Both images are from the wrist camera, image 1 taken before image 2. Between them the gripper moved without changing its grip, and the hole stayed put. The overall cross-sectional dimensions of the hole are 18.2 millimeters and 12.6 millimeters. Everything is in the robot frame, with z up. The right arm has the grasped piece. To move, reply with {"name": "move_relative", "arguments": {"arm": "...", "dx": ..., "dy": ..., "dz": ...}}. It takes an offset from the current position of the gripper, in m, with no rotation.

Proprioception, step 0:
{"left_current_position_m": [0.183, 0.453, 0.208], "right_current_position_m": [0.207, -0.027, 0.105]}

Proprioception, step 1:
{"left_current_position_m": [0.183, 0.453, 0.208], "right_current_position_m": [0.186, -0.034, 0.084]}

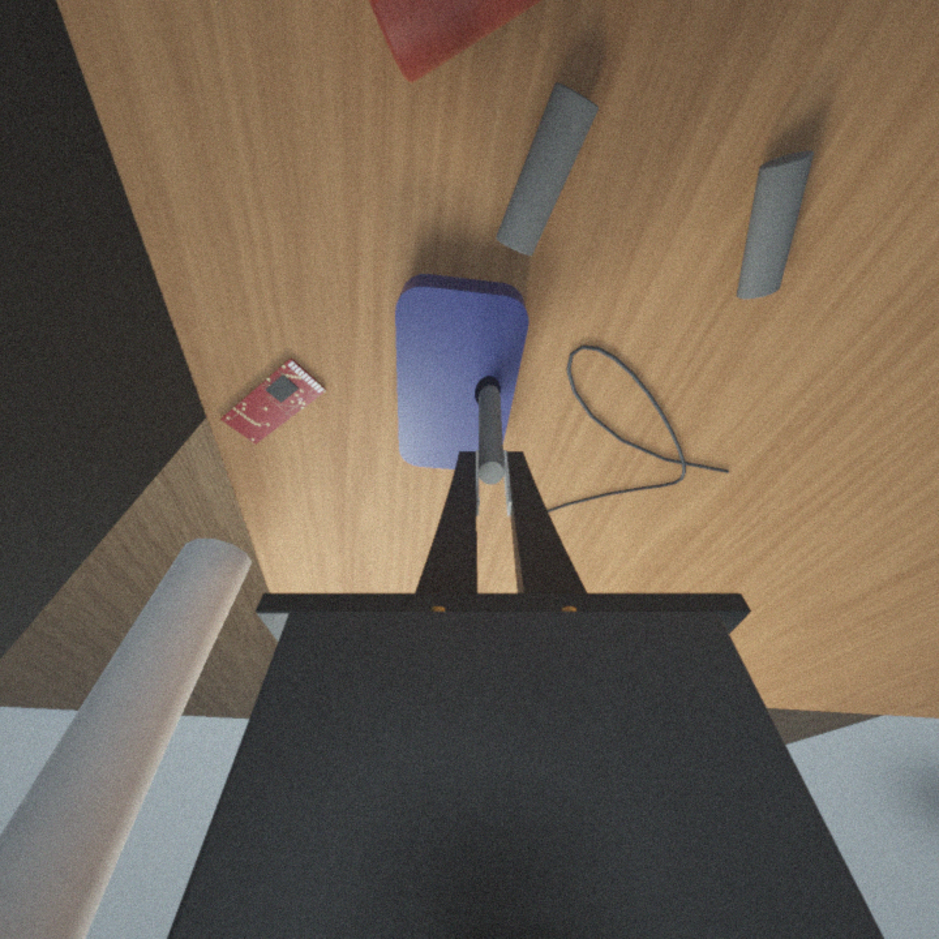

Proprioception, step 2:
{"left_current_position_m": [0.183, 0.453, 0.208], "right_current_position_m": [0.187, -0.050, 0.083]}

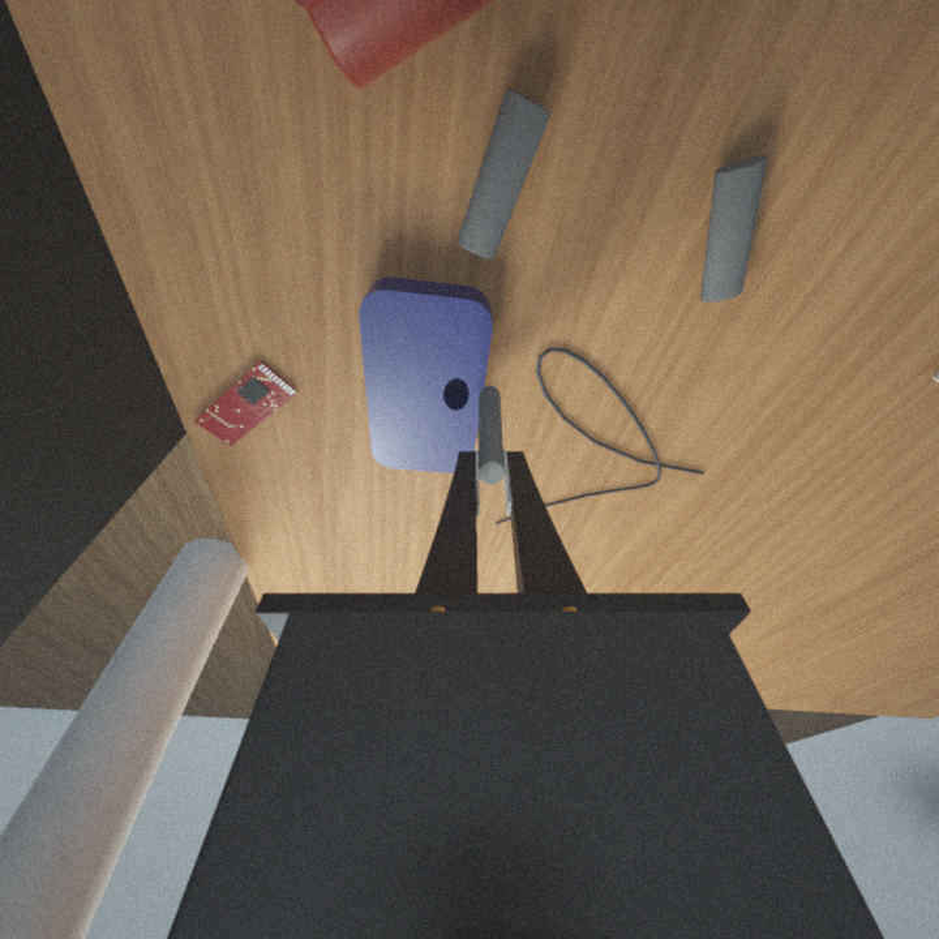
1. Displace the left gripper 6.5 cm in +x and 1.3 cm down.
{"name": "move_relative", "arguments": {"arm": "left", "dx": 0.065, "dy": 0.000, "dz": -0.013}}
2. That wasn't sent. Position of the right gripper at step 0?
[0.207, -0.027, 0.105]
